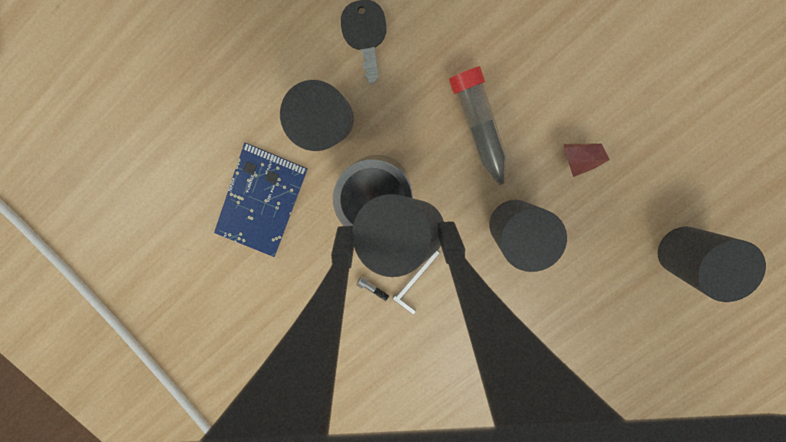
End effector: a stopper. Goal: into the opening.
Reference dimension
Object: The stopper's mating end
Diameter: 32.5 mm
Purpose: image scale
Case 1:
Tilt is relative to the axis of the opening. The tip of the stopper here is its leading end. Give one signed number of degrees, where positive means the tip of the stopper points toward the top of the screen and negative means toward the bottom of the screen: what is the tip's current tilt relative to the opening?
-9
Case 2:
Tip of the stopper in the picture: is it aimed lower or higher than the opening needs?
lower
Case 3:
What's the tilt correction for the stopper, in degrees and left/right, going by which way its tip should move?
17° left
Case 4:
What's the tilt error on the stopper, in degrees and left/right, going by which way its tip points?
17° right
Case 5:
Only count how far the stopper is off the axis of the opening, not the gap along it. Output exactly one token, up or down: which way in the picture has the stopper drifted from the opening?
down
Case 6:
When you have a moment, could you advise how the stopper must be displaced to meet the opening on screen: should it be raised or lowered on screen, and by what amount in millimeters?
Raised, 14.1 mm
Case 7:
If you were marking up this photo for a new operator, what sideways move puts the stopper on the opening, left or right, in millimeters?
Left, 21.9 mm
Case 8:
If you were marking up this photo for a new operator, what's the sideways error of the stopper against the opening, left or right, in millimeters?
Right, 21.9 mm
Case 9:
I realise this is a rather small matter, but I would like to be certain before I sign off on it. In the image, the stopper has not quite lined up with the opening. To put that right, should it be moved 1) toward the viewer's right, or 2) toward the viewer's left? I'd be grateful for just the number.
2
